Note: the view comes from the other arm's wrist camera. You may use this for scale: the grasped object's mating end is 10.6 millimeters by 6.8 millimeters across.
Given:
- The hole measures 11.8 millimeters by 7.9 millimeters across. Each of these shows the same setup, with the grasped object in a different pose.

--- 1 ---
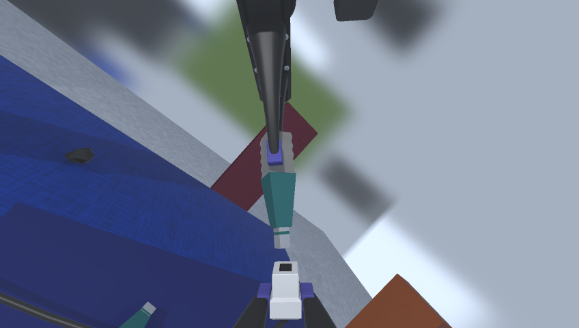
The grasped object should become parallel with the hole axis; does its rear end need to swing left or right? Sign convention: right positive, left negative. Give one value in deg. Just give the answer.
3.4
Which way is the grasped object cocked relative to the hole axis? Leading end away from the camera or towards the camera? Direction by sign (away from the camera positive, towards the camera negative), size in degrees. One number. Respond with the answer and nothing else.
-16.0
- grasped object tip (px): (282, 248)

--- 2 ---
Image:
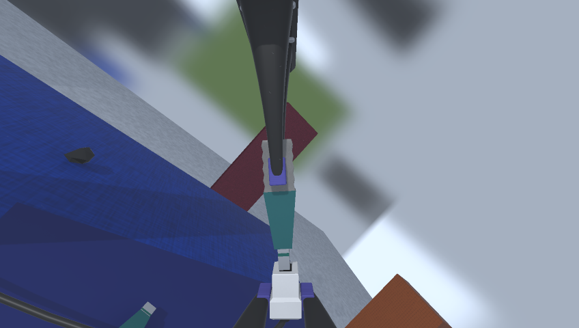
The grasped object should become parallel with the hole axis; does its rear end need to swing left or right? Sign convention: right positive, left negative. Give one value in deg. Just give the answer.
2.8
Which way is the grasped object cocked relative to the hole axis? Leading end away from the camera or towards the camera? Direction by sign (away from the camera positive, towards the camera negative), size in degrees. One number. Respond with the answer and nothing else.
-0.2
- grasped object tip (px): (284, 266)

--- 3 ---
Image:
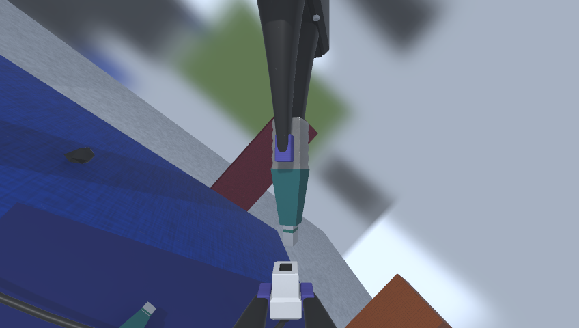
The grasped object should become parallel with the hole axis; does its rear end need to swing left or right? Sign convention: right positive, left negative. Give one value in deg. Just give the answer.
-0.8
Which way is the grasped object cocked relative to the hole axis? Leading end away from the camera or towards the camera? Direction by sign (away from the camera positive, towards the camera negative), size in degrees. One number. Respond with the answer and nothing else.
0.9
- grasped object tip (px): (290, 243)

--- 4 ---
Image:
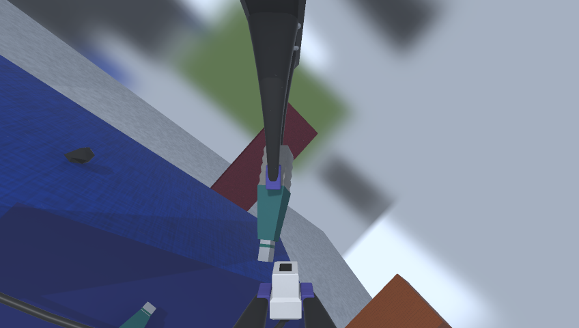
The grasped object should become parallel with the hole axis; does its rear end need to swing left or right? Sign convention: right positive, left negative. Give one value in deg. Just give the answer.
-7.4
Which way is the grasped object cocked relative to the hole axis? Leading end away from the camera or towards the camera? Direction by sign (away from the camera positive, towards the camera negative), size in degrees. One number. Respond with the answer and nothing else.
-19.8
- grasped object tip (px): (265, 261)

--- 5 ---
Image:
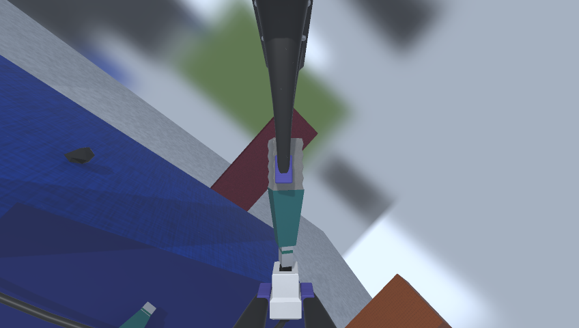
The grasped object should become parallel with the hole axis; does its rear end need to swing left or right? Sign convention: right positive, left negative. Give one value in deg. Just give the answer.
0.0
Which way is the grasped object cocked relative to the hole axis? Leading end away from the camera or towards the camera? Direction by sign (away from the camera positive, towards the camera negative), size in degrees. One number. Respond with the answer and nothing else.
2.5
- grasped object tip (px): (285, 263)

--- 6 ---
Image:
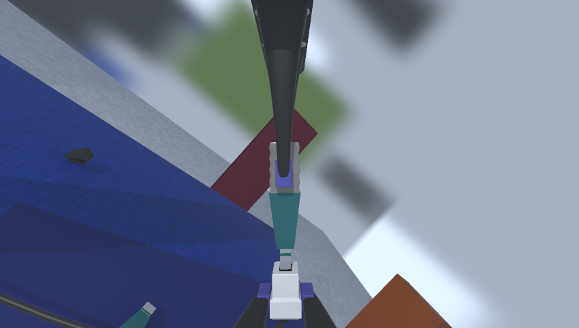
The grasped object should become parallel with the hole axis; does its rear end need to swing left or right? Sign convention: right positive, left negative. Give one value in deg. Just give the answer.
0.0
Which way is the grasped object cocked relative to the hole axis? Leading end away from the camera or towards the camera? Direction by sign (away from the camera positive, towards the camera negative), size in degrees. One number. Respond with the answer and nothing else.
0.0
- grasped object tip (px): (285, 266)
